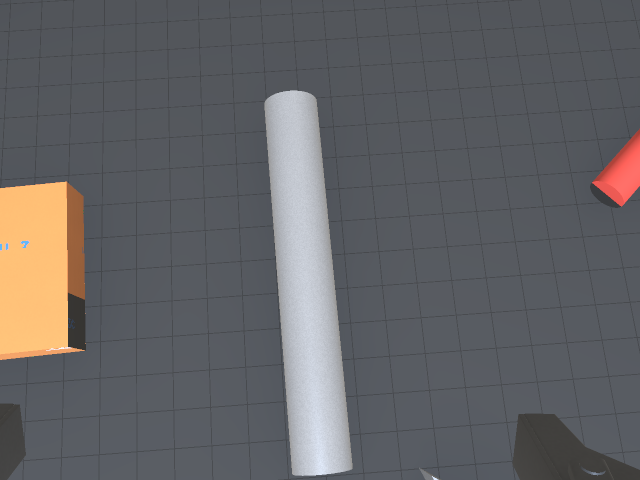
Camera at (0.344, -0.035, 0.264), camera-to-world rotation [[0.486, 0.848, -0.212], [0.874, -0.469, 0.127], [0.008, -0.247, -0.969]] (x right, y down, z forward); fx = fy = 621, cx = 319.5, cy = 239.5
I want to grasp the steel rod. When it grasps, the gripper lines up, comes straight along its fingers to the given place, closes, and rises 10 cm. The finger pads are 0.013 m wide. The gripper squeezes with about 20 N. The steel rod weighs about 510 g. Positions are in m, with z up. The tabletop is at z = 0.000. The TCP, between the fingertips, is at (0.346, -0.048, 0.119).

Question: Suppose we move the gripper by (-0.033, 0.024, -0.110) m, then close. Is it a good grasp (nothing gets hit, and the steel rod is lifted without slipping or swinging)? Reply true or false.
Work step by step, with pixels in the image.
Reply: Open fingertips: (168, 314) and (435, 319)
Their height above the table: 0.009 m
Way in: clear.
The fingers overlap it by 0.021 m from their tips.
Width at the pads: 0.024 m
Once gripped, the pads press on it about 5° from head-on.
Weight: about 510 g
Center of mass: (305, 273)
The pads can hold that.
Answer: true

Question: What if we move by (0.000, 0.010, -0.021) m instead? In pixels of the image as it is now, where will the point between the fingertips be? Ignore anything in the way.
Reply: (311, 409)

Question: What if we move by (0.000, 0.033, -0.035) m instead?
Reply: (380, 368)

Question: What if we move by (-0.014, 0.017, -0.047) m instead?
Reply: (307, 354)
